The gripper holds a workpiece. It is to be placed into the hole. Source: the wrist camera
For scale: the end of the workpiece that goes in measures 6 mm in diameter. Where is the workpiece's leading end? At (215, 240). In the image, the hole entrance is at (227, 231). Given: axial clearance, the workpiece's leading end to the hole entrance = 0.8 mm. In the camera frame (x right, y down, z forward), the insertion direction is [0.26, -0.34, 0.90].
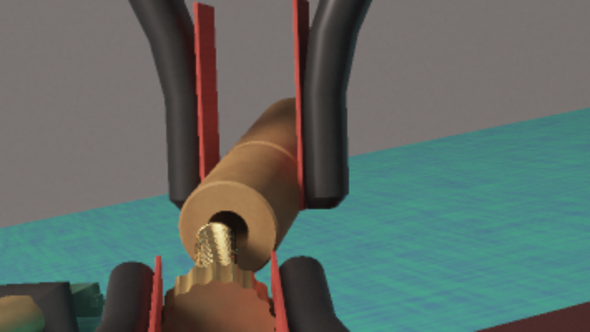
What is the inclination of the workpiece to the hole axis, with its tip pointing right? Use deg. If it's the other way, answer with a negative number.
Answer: -15

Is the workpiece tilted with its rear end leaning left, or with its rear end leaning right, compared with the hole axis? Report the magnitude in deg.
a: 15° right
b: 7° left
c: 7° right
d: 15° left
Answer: a

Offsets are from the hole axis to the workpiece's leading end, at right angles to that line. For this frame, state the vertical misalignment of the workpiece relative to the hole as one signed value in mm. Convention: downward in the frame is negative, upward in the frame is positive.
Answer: -1.4 mm

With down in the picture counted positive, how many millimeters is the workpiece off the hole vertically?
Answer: 1.4 mm

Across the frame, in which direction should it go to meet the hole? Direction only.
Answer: right

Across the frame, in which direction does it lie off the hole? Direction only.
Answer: left

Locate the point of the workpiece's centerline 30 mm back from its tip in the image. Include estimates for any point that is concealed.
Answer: (218, 322)

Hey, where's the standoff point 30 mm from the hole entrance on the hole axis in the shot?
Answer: (168, 311)

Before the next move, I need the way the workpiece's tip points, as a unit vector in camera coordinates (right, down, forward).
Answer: [-0.01, -0.34, 0.94]

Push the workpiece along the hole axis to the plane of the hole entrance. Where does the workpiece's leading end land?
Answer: (217, 238)

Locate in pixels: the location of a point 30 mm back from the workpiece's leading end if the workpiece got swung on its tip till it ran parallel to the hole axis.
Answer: (154, 322)
